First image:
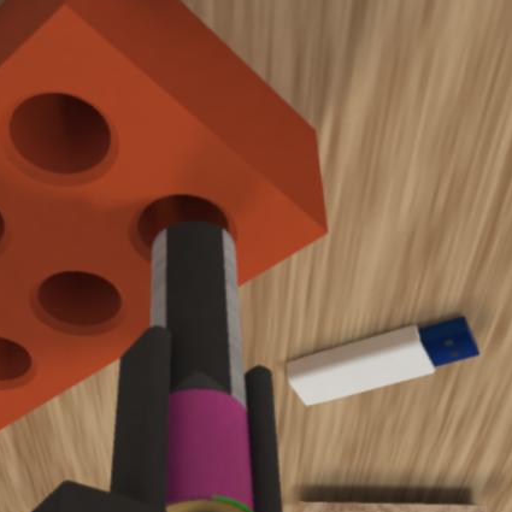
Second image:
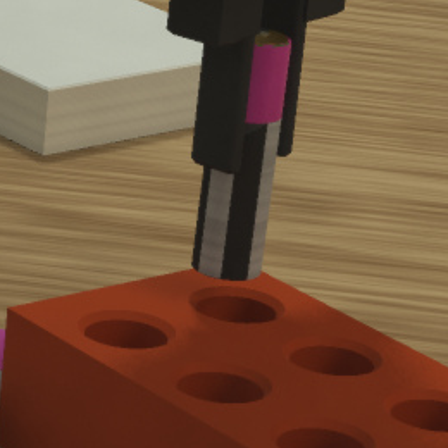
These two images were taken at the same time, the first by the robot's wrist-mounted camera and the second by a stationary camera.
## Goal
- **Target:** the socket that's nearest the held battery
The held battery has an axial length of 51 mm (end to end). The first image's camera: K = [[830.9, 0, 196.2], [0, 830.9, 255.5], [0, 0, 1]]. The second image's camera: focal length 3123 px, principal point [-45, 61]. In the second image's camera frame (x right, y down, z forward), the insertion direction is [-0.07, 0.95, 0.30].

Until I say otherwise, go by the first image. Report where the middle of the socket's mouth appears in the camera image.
[182, 234]

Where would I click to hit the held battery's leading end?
[193, 248]

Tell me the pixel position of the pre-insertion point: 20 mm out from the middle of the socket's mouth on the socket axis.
[178, 319]

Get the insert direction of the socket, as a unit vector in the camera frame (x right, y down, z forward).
[0.03, -0.72, 0.70]

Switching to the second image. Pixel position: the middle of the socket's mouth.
[236, 304]

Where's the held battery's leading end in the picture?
[225, 269]

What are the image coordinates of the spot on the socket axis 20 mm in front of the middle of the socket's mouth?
[246, 213]

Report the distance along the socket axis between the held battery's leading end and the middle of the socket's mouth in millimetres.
6.4 mm

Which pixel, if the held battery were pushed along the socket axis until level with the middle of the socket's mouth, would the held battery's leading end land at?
[222, 299]

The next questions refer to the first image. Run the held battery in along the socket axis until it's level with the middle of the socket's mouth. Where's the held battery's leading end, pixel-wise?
[194, 222]

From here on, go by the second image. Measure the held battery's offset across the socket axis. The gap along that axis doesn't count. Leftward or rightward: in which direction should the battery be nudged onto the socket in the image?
Rightward

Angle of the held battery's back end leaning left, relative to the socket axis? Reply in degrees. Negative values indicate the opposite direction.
-1

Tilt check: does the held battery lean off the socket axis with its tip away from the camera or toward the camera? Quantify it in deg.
3° toward

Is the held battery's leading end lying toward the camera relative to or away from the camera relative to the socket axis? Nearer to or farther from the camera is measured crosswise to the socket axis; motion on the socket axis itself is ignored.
away

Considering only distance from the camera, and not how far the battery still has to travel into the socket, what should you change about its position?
Move it closer to the camera
